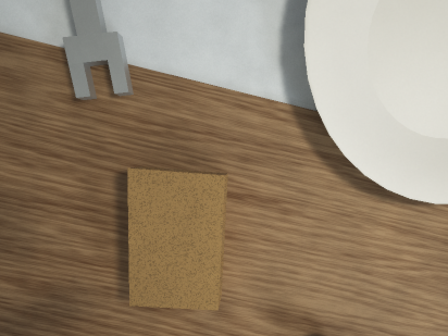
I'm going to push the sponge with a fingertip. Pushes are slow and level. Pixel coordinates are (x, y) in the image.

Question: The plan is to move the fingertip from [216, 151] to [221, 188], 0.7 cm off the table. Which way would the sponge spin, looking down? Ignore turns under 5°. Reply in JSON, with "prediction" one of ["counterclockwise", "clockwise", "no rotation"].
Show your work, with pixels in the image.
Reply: In the image, it goes mostly down.
The center of mass is at [179, 238].
The push's line passes right of the center of mass.
Pushing down, right of the center of mass, turns it clockwise.
Answer: {"prediction": "clockwise"}
